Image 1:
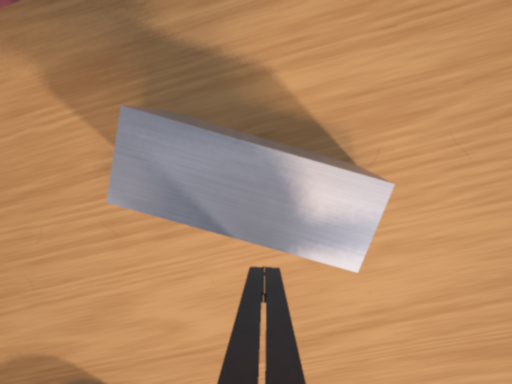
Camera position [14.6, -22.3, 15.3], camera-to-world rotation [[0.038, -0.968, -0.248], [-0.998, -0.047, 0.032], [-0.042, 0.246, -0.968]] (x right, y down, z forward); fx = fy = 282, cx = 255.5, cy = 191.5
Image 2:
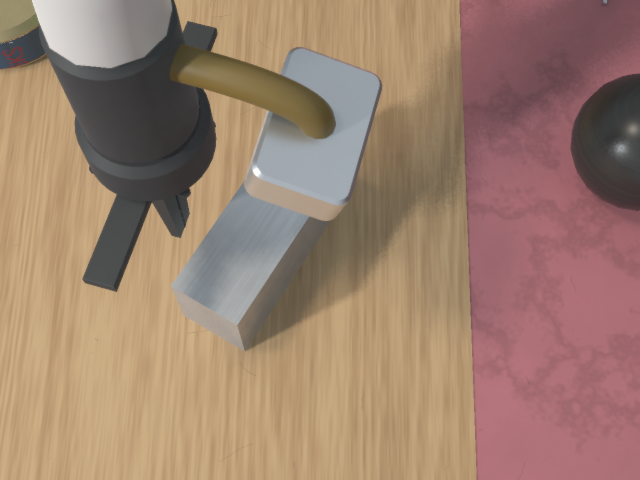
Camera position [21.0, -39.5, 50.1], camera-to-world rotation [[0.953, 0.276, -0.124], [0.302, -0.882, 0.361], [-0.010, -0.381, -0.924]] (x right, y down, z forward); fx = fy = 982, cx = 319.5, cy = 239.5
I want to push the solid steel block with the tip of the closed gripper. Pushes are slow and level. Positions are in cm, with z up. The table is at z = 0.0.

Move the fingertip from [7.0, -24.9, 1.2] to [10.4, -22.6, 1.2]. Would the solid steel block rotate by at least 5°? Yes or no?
Yes
